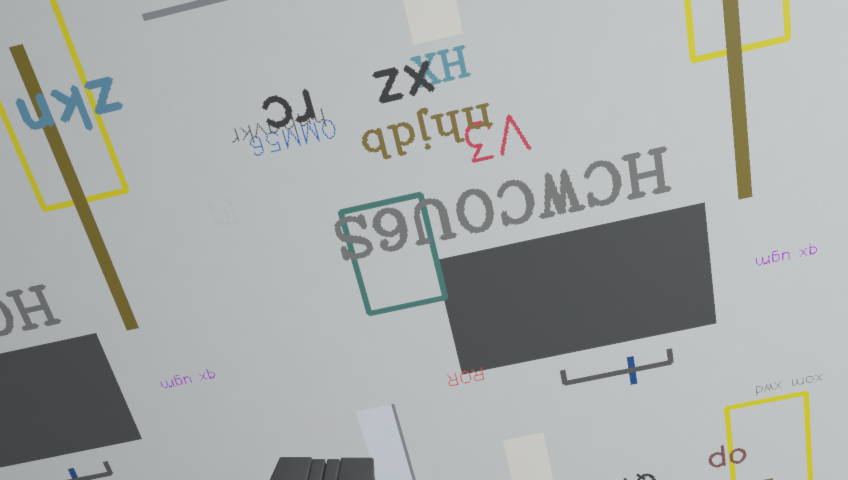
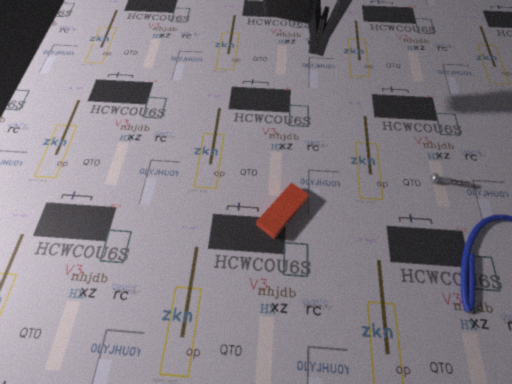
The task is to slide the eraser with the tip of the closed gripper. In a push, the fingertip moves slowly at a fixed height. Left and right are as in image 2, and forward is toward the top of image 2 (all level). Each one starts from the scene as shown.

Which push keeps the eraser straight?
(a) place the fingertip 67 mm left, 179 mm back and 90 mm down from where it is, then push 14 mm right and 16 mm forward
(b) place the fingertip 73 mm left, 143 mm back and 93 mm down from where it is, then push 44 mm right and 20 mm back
(a)
